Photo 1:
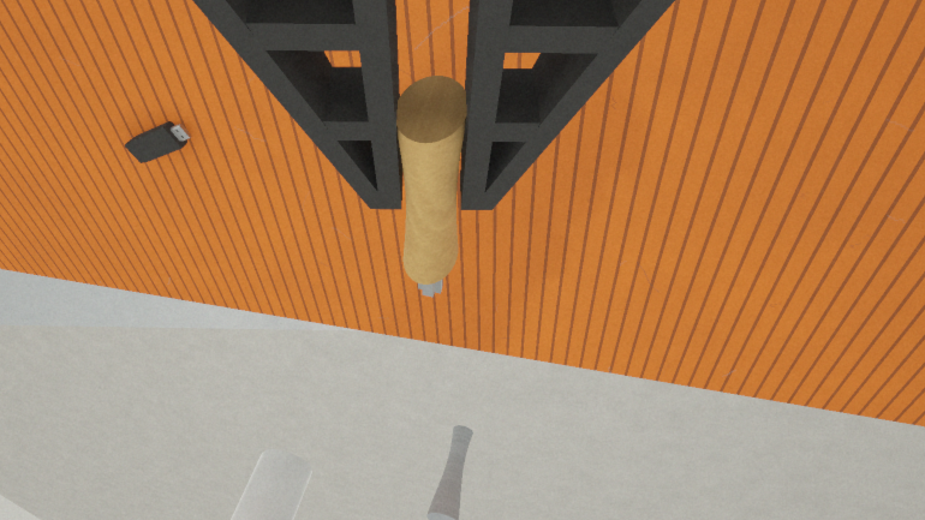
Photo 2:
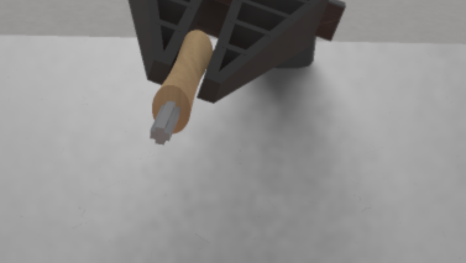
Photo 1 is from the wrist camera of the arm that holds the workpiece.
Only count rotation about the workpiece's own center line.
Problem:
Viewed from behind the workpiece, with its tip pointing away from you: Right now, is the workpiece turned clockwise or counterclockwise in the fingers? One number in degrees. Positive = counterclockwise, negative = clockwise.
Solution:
-14.3
